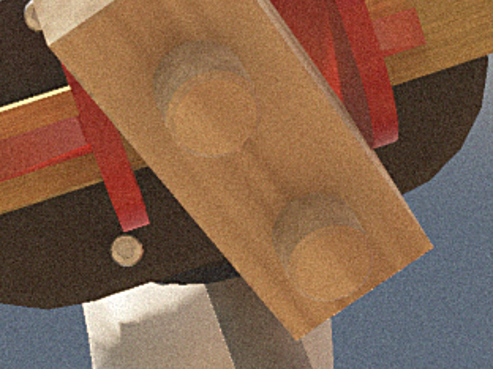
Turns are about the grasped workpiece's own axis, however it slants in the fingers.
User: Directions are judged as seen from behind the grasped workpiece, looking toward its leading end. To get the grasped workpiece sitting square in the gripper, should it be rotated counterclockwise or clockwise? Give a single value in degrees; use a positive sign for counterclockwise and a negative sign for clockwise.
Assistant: 18
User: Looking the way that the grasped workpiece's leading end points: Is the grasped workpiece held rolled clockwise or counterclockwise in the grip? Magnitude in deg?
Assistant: Clockwise, 18°
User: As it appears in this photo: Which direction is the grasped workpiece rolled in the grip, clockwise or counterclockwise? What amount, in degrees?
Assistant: Counterclockwise, 18°
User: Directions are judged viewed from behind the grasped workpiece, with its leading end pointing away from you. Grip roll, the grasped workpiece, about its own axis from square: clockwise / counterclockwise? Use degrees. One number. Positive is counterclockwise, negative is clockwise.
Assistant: -18
